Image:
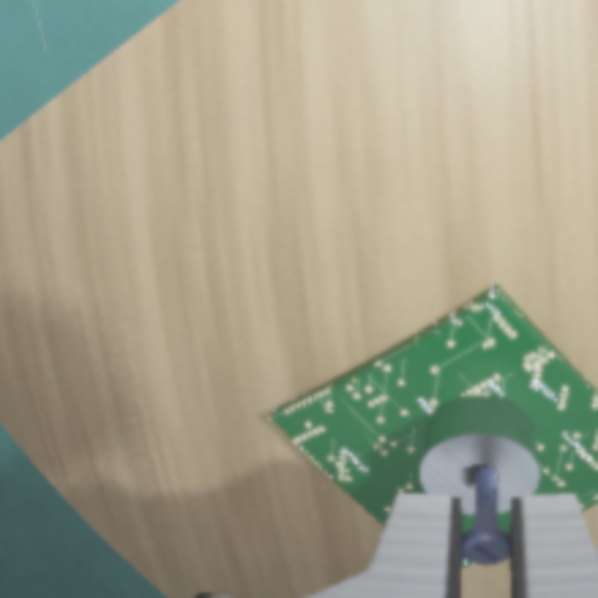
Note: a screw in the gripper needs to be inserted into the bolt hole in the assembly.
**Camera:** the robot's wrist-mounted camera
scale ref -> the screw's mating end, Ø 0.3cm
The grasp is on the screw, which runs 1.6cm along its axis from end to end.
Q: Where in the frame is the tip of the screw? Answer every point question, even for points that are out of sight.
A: x=486, y=474
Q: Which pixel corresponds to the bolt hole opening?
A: x=479, y=476
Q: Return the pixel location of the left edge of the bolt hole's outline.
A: x=463, y=476
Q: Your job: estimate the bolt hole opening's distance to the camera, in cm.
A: 10.7 cm
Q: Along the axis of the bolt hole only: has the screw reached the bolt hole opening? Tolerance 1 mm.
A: yes
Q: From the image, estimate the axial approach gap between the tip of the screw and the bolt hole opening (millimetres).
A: 0 mm
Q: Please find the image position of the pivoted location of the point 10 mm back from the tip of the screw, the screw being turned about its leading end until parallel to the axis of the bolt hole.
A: x=486, y=519
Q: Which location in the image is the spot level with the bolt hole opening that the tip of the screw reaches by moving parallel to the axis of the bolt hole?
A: x=486, y=474
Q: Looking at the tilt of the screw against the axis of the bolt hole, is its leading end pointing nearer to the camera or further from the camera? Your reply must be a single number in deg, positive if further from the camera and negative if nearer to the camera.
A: 0
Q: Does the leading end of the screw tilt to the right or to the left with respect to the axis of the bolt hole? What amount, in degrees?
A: 0 degrees
